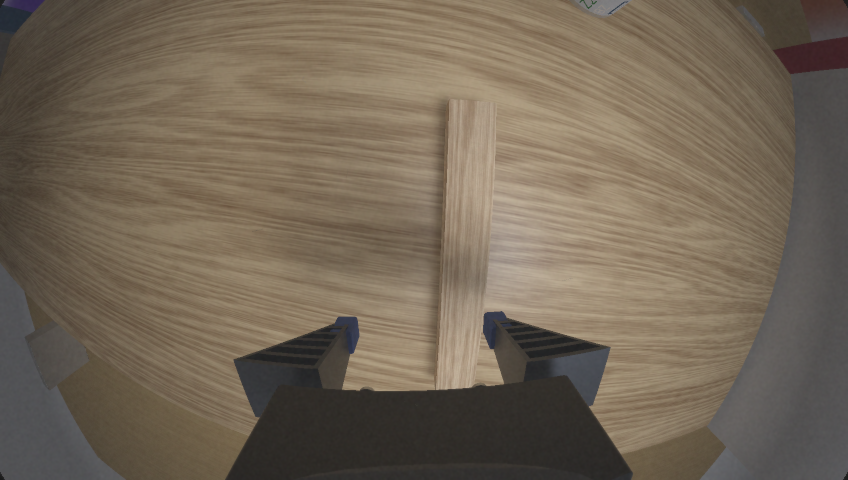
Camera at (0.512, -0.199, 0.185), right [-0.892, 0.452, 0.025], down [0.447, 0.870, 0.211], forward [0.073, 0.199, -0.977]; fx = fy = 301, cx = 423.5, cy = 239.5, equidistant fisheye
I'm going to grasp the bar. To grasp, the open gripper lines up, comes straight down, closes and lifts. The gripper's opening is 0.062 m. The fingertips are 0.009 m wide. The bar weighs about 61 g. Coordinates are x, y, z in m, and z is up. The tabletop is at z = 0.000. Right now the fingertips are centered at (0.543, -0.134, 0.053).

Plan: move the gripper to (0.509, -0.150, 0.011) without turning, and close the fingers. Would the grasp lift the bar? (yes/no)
yes

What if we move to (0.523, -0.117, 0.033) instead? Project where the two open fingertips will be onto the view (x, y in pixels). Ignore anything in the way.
(411, 319) and (518, 313)

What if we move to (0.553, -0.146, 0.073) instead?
(319, 333) and (461, 332)

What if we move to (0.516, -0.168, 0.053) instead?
(371, 242) and (506, 238)
